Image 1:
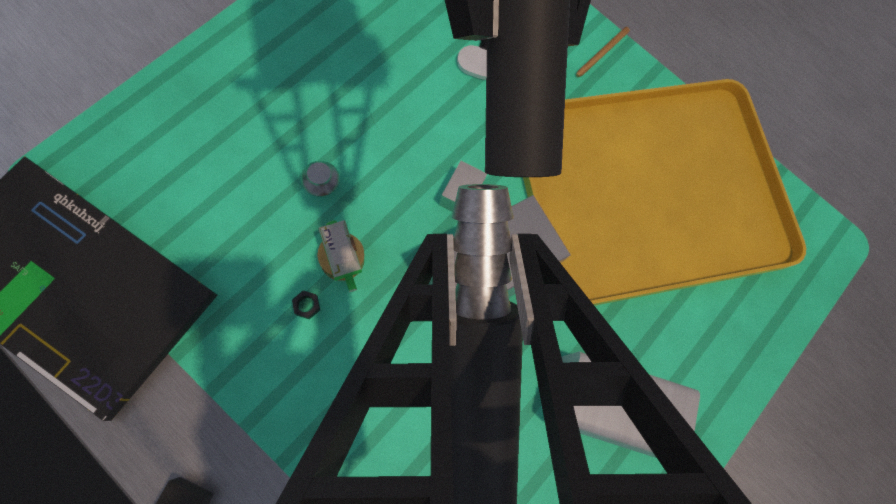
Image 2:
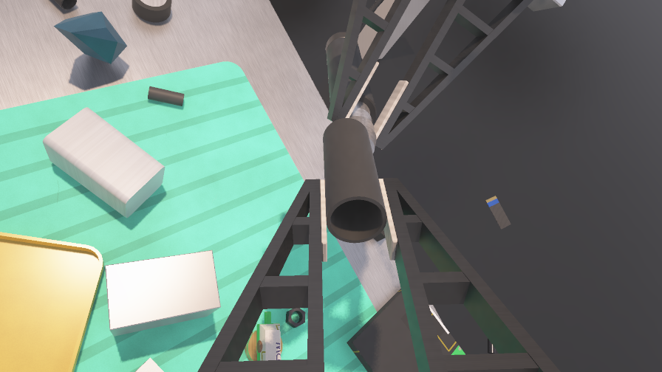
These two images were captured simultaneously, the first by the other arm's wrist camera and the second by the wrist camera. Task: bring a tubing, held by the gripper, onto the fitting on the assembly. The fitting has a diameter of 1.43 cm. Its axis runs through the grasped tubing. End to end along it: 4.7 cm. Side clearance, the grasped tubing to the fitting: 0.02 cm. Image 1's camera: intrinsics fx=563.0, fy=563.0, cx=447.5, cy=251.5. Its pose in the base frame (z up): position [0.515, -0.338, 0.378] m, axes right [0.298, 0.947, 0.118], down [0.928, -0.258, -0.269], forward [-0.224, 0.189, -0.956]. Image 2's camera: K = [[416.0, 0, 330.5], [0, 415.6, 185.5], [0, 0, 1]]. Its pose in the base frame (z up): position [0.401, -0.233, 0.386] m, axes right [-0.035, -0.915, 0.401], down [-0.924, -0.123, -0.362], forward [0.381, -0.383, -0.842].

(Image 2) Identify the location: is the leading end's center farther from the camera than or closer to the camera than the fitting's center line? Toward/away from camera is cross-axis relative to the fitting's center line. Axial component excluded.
Closer

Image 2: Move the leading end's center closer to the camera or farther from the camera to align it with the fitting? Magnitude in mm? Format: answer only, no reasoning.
7 mm farther

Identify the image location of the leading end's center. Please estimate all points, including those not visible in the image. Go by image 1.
(522, 173)

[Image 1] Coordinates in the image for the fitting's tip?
(483, 186)

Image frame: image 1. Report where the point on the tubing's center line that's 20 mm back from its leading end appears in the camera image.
(525, 79)

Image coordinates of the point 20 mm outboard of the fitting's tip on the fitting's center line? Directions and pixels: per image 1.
(484, 95)

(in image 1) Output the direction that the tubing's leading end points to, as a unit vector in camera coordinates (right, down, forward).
[0.00, 0.97, 0.24]

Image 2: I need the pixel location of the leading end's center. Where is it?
(345, 138)

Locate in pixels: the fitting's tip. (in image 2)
(360, 148)

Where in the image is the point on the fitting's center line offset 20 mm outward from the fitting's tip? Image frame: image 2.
(365, 178)

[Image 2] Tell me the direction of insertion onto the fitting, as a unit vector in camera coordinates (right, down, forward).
[-0.04, -0.58, 0.81]

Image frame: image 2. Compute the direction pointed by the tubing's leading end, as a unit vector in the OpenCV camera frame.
[-0.04, -0.58, 0.81]

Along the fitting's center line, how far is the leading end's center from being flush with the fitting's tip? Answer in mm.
3 mm

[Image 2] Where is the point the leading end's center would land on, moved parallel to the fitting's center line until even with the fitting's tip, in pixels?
(345, 134)

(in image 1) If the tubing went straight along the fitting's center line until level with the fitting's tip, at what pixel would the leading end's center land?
(522, 188)
